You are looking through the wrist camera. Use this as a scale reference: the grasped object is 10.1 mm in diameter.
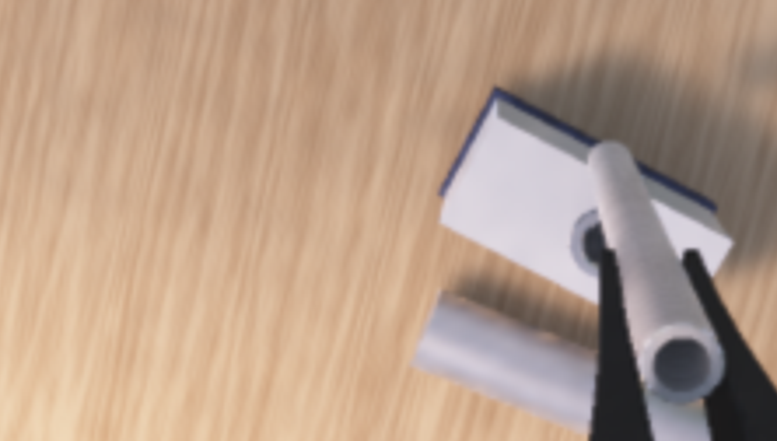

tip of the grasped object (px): [609, 162]
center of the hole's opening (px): [605, 245]
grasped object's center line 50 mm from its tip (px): [628, 215]
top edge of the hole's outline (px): [605, 222]
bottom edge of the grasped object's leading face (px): [609, 184]
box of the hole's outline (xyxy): [582, 223, 627, 266]
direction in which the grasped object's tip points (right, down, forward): [0.02, -0.18, 0.98]
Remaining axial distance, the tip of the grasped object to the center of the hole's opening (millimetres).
Unclear at this size: roughly 0 to 23 mm. A closer look would settle it.
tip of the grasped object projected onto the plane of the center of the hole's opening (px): [608, 160]
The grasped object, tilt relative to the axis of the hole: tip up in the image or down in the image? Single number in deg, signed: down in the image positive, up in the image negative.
0
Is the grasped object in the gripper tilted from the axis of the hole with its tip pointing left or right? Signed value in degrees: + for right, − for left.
1
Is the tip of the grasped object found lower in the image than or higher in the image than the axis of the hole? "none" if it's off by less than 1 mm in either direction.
higher
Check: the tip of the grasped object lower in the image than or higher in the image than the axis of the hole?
higher
